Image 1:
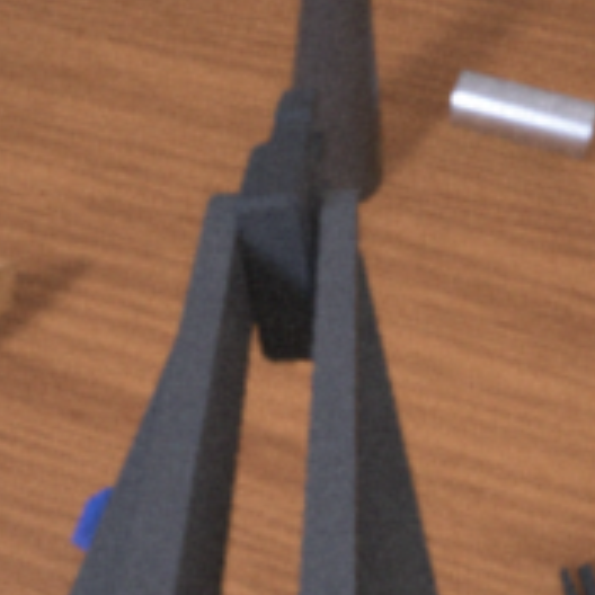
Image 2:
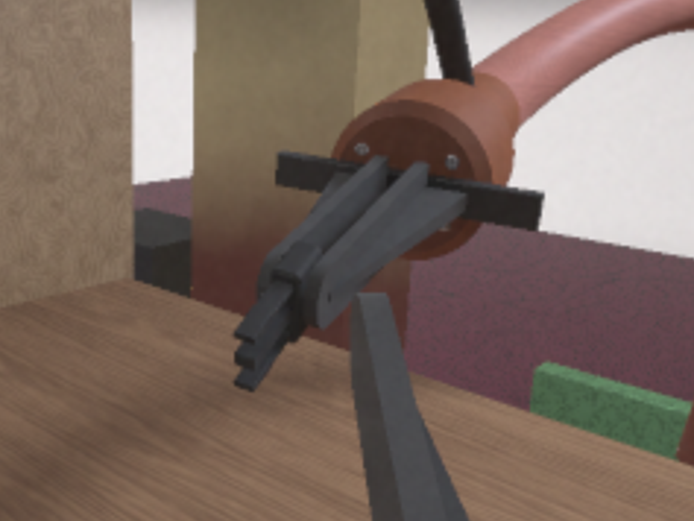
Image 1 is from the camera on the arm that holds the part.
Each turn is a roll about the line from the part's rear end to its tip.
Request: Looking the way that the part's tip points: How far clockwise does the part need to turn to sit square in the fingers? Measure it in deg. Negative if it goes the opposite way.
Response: 4
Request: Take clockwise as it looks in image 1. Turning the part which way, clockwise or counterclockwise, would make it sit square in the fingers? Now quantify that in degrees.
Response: clockwise, 4°
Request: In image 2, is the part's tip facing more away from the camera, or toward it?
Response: toward
